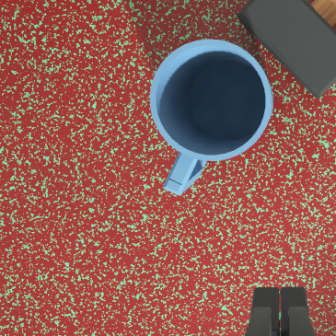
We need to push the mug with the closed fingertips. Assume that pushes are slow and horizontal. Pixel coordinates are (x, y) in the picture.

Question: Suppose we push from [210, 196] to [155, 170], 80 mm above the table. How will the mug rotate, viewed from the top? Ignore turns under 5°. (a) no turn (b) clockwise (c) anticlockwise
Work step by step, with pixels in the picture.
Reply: In the picture, it goes mostly left.
The center of mass is at [219, 109]. Projected to the push's height, it's at [212, 110].
The push's line passes below the center of mass.
Pushing left, below the center of mass, turns it clockwise.
Answer: b
